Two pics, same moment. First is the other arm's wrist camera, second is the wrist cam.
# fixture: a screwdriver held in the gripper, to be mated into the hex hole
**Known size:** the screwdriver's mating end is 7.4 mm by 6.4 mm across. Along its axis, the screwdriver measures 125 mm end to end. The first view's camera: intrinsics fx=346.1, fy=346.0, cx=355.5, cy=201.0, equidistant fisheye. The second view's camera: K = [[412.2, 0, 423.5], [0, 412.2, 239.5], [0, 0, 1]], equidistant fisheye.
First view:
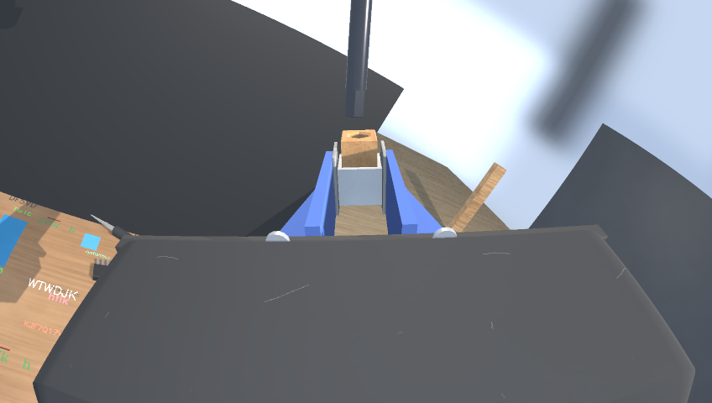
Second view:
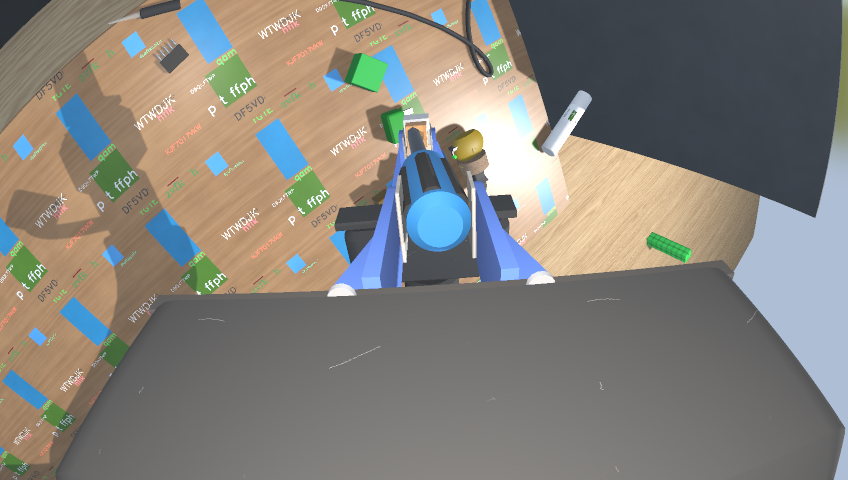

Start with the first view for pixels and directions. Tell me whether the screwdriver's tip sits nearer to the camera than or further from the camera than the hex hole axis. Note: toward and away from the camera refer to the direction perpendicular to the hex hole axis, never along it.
further
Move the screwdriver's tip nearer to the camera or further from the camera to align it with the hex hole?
nearer
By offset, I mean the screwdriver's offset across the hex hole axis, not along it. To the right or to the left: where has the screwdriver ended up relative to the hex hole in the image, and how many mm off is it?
To the left, 1.5 mm
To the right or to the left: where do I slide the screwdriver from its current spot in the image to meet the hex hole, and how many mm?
To the right, 1.5 mm
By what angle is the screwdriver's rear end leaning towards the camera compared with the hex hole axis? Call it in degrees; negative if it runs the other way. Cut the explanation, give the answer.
-3
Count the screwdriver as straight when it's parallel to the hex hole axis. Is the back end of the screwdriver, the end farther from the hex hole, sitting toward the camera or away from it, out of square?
Away from it
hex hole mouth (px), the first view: (358, 134)
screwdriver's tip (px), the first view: (354, 116)
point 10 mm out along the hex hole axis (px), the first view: (358, 107)
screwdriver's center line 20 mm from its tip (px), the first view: (357, 61)
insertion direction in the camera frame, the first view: [0.03, 0.89, 0.45]
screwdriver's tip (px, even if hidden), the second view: (413, 133)
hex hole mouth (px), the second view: (416, 136)
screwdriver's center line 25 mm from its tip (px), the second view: (416, 143)
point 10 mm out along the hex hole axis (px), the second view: (416, 141)
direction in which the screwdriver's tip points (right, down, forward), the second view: [-0.09, -0.45, 0.89]
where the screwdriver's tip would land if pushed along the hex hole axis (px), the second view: (413, 130)
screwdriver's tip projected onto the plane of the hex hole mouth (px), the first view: (354, 131)
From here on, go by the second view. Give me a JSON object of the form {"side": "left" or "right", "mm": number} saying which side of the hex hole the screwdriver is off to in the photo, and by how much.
{"side": "left", "mm": 2.2}
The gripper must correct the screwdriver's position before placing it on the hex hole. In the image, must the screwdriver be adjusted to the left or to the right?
To the right
